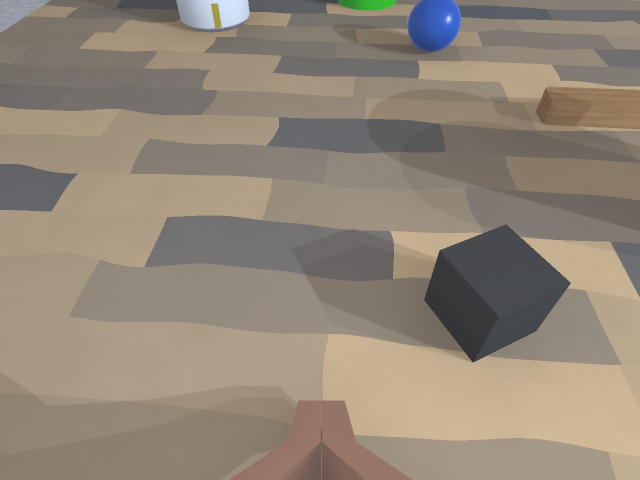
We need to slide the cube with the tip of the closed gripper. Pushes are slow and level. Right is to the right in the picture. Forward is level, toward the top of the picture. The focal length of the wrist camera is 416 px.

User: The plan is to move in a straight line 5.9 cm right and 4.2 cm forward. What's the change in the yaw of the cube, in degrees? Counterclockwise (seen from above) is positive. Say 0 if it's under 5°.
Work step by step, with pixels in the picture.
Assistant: The push goes from [321, 420] to [468, 314].
In the picture, it goes mostly right.
The center of mass is at [489, 292]. Projected to the push's height, it's at [483, 304].
The push's line passes through the center of mass.
Pushing right, through the center of mass, slides it with almost no turn.
Answer: 0

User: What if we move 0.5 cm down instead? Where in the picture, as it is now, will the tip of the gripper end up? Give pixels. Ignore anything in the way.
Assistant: [321, 426]

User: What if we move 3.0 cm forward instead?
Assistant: [321, 339]

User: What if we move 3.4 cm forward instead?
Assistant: [321, 331]

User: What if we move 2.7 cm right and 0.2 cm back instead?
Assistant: [402, 427]
